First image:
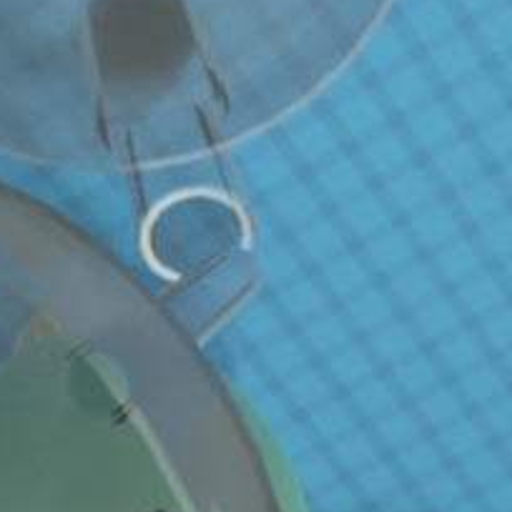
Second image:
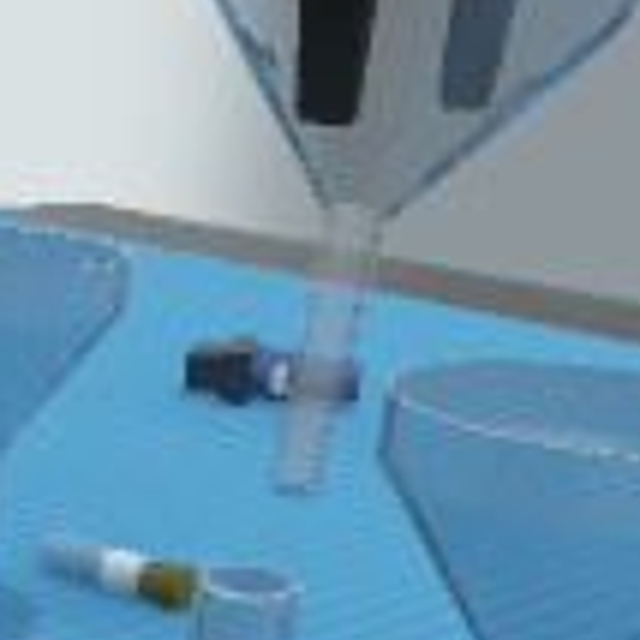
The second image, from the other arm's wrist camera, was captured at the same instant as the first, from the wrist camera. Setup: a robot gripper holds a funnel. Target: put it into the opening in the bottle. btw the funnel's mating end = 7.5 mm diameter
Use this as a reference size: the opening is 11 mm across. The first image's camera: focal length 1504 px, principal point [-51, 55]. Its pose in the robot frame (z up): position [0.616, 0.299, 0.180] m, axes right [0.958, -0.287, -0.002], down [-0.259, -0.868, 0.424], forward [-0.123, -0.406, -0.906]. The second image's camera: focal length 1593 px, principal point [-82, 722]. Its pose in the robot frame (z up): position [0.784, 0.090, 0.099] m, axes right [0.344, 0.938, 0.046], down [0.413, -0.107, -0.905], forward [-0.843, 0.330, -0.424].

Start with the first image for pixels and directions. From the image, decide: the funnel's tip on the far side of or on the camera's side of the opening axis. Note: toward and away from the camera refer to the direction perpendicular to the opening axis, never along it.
Camera's side
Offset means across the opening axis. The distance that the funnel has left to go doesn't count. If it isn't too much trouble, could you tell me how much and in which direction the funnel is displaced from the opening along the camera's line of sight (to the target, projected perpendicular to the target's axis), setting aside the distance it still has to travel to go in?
2 mm toward the camera
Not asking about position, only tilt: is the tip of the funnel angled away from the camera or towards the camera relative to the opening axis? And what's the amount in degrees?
24° away
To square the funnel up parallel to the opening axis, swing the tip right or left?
Left
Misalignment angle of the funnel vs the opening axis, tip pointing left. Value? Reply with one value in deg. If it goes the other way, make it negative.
-23
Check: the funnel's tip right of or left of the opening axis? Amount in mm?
3 mm right
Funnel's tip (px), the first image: [235, 273]
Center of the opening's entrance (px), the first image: [195, 236]
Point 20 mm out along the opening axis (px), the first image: [223, 338]
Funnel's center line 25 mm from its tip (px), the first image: [148, 344]
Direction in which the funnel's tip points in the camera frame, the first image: [0.49, -0.14, 0.86]
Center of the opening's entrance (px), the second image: [248, 579]
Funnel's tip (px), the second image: [292, 491]
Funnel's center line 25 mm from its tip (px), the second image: [335, 304]
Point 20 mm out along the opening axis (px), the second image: [270, 428]
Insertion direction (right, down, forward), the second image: [-0.05, 0.90, 0.42]
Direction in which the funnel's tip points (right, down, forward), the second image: [-0.24, 0.96, -0.10]
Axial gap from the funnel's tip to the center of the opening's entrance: 13 mm
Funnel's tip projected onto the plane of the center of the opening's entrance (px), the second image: [277, 586]
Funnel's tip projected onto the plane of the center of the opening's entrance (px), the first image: [216, 212]
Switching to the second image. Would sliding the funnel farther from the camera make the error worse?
No
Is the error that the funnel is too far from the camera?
No
